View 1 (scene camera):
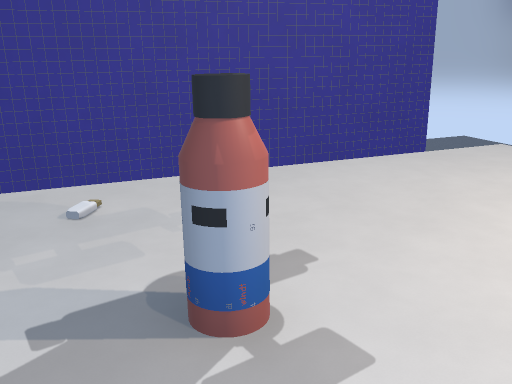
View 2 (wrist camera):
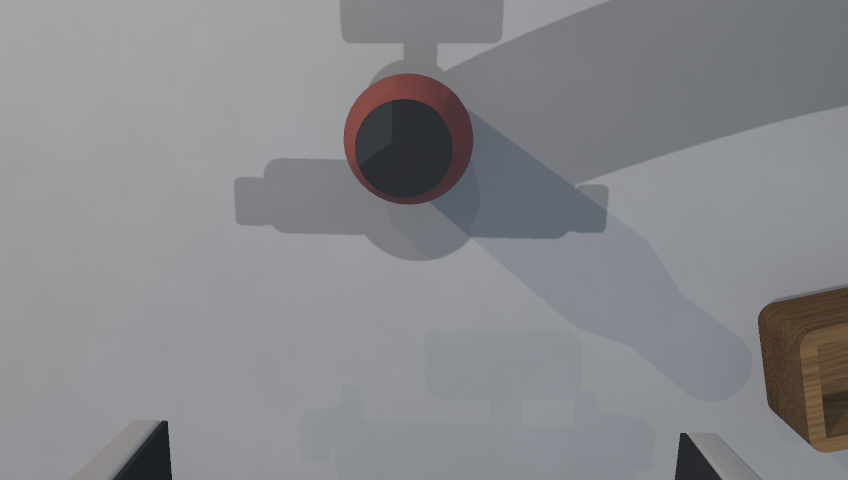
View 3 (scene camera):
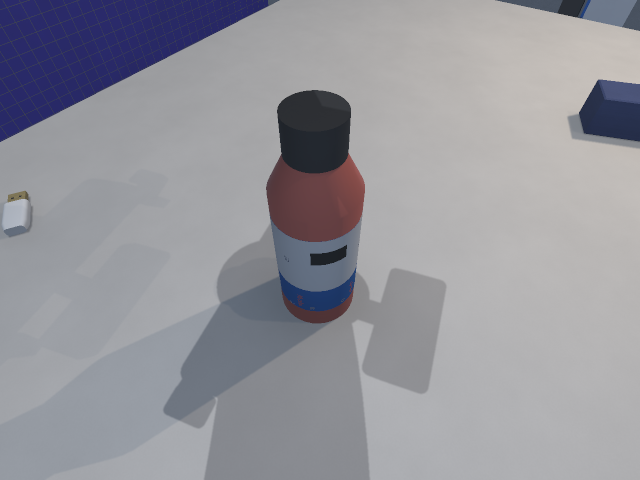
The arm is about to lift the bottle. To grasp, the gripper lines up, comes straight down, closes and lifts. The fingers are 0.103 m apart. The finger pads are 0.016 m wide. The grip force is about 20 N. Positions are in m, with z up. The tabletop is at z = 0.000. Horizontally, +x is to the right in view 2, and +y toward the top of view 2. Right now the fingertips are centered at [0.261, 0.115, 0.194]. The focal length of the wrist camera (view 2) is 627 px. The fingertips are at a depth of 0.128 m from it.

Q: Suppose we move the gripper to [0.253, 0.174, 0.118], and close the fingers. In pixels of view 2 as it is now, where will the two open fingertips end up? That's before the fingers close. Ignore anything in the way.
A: [229, 140] and [569, 147]

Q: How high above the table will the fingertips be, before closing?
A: 0.118 m

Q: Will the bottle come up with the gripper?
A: Yes
